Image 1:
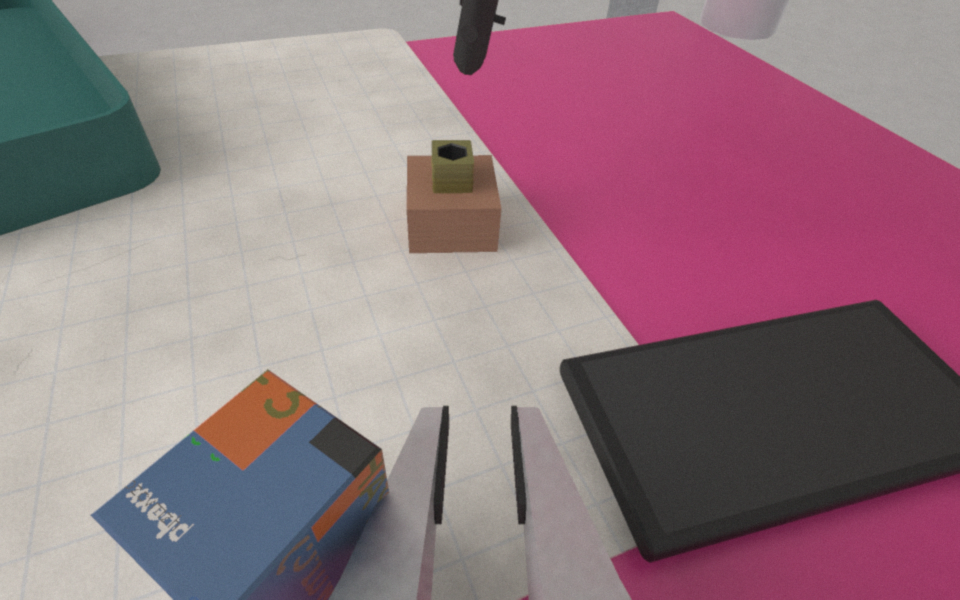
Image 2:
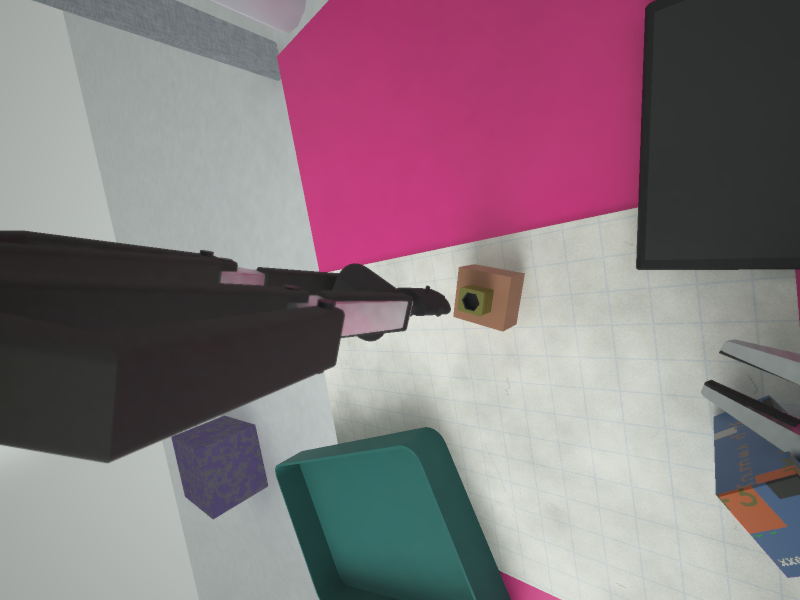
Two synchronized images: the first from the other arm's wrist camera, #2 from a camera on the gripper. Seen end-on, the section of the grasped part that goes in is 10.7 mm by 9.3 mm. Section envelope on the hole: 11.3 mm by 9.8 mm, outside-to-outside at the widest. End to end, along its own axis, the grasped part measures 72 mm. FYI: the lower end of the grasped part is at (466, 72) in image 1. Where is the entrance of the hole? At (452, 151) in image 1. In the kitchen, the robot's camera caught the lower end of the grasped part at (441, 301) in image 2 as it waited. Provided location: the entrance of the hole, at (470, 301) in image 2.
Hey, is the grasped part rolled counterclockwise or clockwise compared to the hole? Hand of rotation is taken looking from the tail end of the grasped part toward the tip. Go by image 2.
Clockwise
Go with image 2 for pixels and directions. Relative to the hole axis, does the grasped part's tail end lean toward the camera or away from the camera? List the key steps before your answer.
If it were straight, the grasped part would be seen about 36° from end-on
It's seen about 32° from end-on
Its tail end leans 36 - 32 = 4° toward the camera, so its tip points away from the camera
Final answer: Toward
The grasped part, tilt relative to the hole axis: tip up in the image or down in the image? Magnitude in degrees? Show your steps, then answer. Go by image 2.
Tip at (441, 301)
20 mm back along its center line: (420, 301)
If it were straight, that would be at (419, 307)
The difference has a component of 5.9 px up in the image
At about 1.96 px/mm, that's 5.9 / 1.96 = 3.0 mm
Its tail end leans asin(3.0 / 20) = 9° that way, so its tip points down in the image
Final answer: Down, 9°
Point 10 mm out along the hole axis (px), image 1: (452, 126)
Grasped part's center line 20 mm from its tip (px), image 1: (479, 9)
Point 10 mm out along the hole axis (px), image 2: (462, 304)
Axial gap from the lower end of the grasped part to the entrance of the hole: 28.1 mm
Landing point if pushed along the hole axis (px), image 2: (467, 293)
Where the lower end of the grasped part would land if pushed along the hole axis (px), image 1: (464, 147)
